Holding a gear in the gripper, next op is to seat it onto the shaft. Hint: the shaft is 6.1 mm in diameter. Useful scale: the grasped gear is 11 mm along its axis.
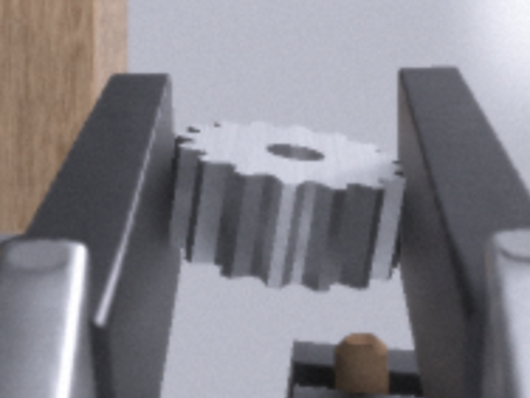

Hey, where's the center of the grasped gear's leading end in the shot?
(280, 248)
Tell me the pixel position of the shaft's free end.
(361, 338)
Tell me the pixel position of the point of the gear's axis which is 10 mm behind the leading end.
(293, 161)
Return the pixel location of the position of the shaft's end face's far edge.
(360, 332)
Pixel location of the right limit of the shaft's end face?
(377, 338)
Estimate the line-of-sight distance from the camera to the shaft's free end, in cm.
14.3 cm
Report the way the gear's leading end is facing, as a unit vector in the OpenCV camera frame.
[-0.15, 0.98, 0.10]
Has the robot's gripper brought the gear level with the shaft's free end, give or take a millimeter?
no
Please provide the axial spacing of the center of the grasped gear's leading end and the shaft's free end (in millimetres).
11.3 mm
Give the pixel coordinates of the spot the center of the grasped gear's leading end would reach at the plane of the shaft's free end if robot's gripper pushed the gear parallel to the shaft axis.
(282, 342)
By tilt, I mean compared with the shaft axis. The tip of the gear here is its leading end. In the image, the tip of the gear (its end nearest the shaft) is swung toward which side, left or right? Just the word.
left
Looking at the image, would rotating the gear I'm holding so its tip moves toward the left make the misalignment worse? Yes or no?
Yes
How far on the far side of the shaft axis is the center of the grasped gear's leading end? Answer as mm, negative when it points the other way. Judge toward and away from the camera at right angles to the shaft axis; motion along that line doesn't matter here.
-0.5
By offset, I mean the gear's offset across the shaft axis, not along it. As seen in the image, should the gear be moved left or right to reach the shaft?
Right
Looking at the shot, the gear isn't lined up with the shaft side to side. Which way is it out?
Left
